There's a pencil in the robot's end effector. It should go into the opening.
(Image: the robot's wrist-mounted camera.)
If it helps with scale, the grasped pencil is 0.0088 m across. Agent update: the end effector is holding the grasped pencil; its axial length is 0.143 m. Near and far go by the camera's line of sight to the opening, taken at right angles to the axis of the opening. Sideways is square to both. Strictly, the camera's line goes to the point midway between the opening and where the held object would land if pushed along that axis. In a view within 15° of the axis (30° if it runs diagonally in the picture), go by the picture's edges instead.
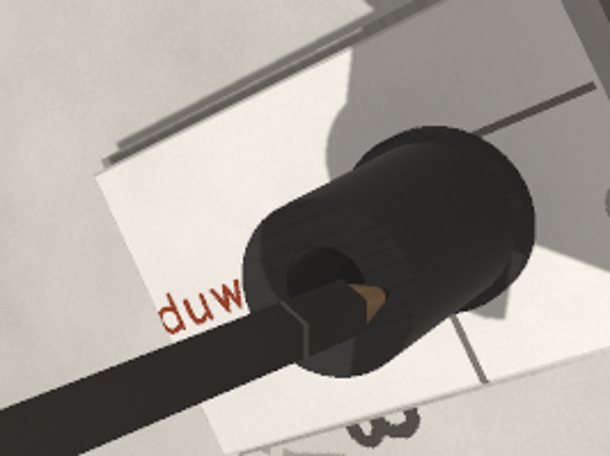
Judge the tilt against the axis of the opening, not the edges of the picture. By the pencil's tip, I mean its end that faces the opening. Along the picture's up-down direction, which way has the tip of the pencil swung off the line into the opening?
Downward

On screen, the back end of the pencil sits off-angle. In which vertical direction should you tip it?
Down

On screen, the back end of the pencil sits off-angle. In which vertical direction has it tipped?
Up

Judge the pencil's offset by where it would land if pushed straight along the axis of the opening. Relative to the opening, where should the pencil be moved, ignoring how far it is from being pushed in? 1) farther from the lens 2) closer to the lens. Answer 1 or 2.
1

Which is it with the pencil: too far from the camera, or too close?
Too close to the camera, 13.4 mm.

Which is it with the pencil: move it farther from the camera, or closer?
Move it farther from the camera, 13.4 mm.

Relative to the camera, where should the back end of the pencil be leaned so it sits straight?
Toward the camera

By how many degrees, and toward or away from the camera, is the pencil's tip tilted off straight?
6 degrees, toward the camera.
